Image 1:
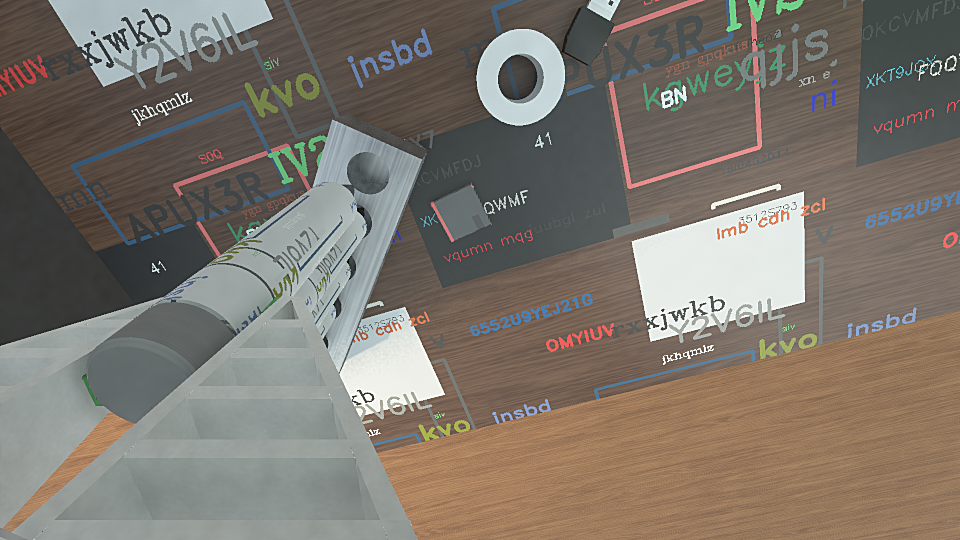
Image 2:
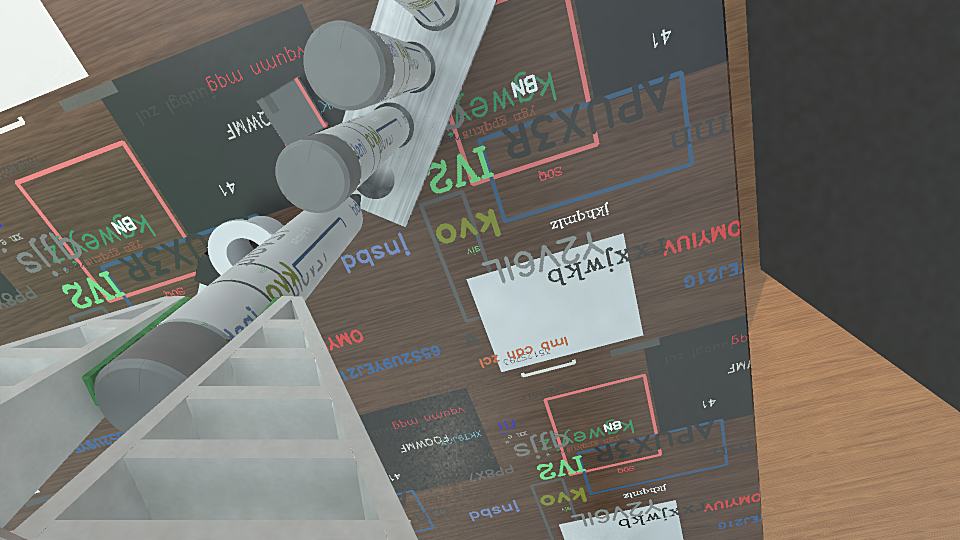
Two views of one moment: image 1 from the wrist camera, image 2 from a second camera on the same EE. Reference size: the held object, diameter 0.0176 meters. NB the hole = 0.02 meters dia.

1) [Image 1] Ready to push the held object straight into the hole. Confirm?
Yes. It's lined up and straight, so push it straight in.

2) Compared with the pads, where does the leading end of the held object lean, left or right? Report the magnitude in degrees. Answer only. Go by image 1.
1 degree left
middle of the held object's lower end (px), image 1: (352, 186)
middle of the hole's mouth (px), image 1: (368, 173)
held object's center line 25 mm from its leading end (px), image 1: (334, 203)
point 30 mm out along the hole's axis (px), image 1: (351, 189)
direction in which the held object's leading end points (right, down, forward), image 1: [-0.01, -0.42, 0.91]
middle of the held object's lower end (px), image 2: (358, 195)
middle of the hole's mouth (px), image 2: (373, 178)
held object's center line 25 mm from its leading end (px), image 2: (340, 214)
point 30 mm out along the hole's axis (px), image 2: (357, 195)
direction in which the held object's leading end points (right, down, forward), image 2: [0.01, -0.42, 0.91]
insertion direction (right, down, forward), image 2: [0.00, -0.42, 0.91]
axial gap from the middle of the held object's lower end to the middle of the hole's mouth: 27.9 mm
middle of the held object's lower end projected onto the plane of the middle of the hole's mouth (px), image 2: (373, 180)
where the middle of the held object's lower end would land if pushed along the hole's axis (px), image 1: (367, 171)

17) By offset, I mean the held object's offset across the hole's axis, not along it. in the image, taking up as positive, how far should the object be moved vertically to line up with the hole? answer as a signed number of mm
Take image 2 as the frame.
+0.8 mm
